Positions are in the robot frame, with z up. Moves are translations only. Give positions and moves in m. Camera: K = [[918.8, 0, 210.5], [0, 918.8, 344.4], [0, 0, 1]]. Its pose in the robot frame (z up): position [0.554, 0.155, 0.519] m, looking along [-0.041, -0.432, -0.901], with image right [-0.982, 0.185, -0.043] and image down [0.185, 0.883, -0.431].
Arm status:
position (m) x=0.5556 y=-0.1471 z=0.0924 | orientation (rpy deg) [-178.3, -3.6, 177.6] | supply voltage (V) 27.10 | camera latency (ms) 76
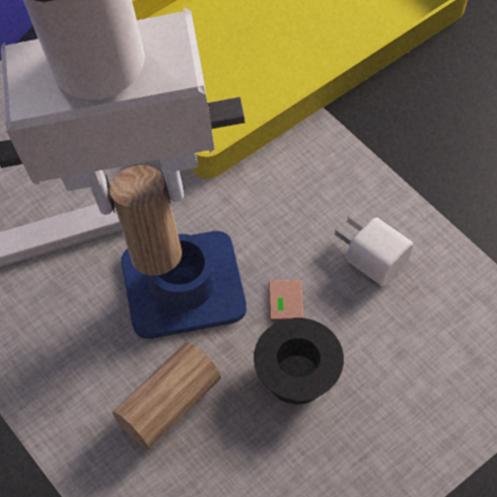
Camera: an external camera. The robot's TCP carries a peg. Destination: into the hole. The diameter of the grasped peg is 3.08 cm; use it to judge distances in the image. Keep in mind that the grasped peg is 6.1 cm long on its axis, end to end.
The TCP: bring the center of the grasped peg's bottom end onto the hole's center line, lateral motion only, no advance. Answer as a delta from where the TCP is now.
x=-0.0131 y=0.0006 z=0.0000
